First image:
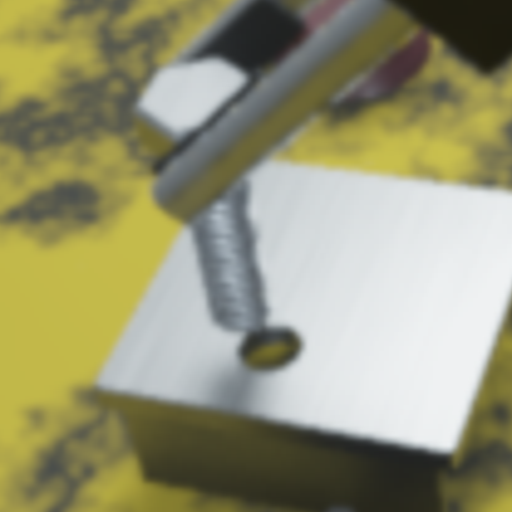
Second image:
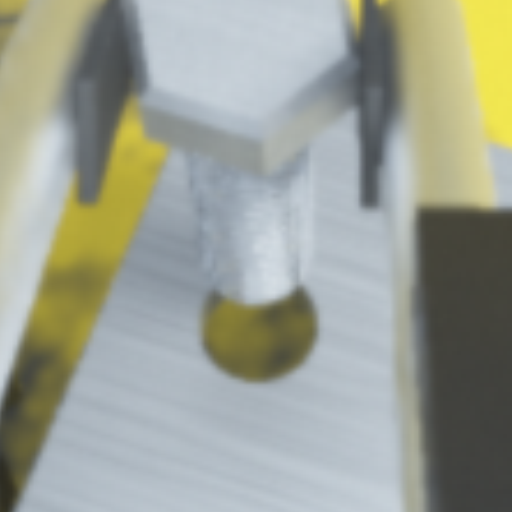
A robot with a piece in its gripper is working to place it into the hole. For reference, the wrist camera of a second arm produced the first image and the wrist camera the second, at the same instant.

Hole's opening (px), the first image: (271, 347)
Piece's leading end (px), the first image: (241, 312)
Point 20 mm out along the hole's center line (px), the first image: (256, 272)
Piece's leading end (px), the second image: (255, 253)
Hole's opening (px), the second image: (258, 324)
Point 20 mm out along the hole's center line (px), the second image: (254, 255)
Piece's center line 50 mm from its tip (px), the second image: (240, 25)
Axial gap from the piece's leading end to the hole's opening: 10.2 mm
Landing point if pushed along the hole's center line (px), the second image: (257, 289)
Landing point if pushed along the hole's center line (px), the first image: (249, 350)
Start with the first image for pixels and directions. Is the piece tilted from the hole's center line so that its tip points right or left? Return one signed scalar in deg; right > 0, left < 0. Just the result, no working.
0
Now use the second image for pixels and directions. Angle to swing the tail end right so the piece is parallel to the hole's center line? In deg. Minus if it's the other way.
0
